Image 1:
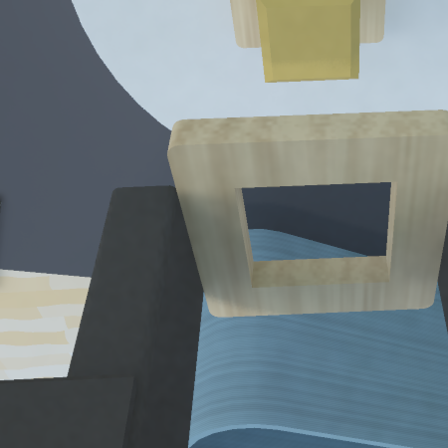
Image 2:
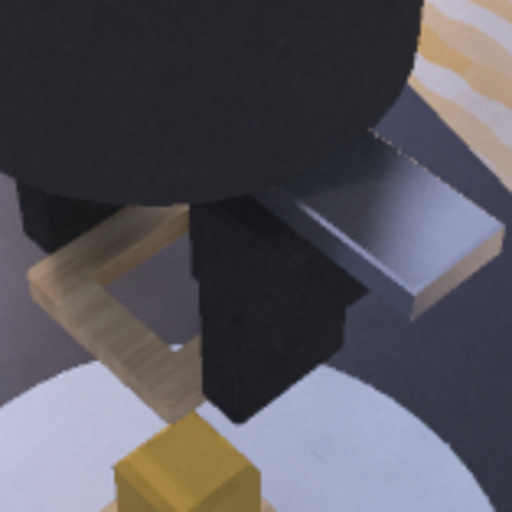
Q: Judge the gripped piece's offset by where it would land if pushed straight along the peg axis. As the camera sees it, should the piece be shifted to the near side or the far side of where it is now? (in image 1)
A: the far side
